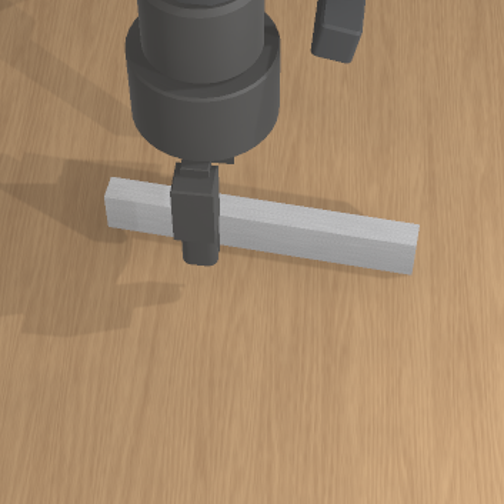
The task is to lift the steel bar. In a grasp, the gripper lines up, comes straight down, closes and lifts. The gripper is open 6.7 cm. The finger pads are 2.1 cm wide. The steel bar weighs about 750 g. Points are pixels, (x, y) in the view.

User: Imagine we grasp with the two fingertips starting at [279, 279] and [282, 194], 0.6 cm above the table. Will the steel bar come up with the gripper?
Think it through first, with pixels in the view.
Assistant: Way in: clear.
The fingers overlap it by 2.4 cm from their tips.
Width at the pads: 1.9 cm
Once gripped, the pads press on it head-on.
Weight: about 750 g
Center of mass: [260, 225], 1.3 cm horizontally from the middle of where it's gripped
The pads can hold that.
Answer: Yes.
